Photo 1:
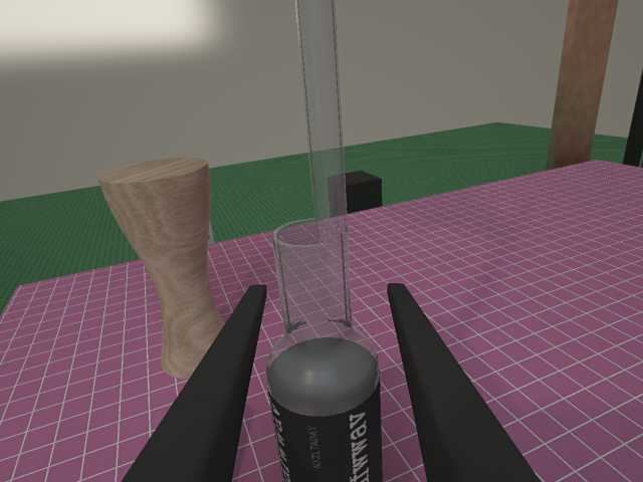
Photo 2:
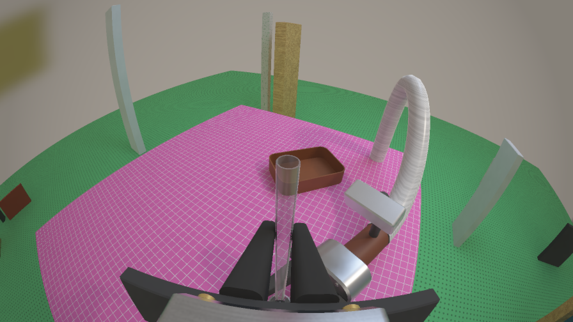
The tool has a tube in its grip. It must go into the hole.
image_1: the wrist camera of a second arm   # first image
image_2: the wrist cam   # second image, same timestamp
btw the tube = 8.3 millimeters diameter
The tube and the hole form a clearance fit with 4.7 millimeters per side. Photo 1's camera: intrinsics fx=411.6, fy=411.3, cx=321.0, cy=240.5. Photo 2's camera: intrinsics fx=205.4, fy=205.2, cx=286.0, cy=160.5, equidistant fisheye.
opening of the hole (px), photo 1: [309, 231]
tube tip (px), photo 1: [332, 235]
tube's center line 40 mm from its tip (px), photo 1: [320, 69]
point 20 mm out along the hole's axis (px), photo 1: [302, 158]
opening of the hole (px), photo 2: [279, 303]
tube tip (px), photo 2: [279, 296]
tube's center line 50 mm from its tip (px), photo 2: [281, 275]
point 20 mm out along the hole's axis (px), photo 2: [280, 297]
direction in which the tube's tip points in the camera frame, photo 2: [-0.04, 0.81, 0.58]
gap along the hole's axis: 0.2 mm
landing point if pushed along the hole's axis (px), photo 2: [279, 296]
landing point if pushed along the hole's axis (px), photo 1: [332, 236]
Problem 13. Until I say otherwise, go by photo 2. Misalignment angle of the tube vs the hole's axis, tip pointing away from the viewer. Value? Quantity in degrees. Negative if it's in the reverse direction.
0
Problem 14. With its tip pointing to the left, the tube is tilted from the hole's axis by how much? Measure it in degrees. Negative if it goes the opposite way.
0
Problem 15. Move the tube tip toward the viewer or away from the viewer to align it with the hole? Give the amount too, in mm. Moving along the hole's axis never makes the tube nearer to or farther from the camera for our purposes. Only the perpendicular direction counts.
toward, 7.5 mm
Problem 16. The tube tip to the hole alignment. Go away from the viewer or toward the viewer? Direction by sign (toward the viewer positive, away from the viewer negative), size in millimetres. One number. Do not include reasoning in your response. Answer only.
7.5
